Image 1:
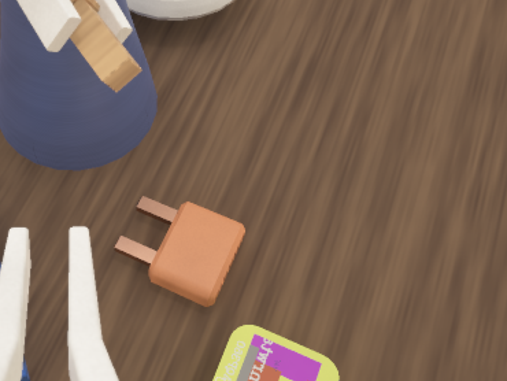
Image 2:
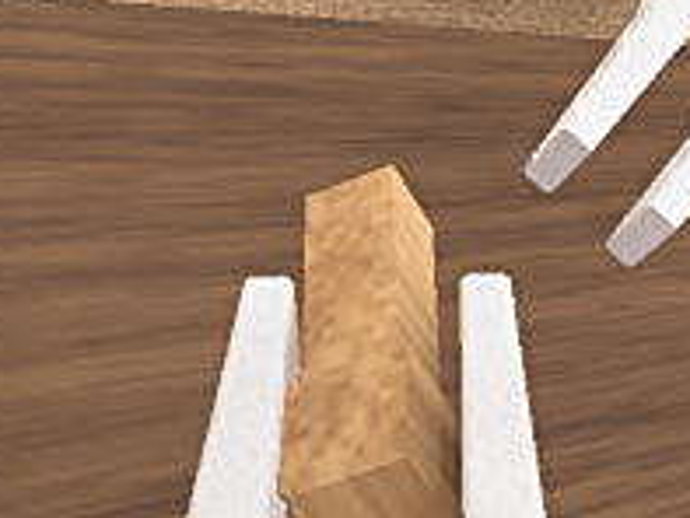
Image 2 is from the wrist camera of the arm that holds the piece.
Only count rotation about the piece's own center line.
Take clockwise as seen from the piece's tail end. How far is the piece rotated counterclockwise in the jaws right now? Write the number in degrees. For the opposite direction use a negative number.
23
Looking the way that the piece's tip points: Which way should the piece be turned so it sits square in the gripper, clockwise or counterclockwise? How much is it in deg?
clockwise, 23°
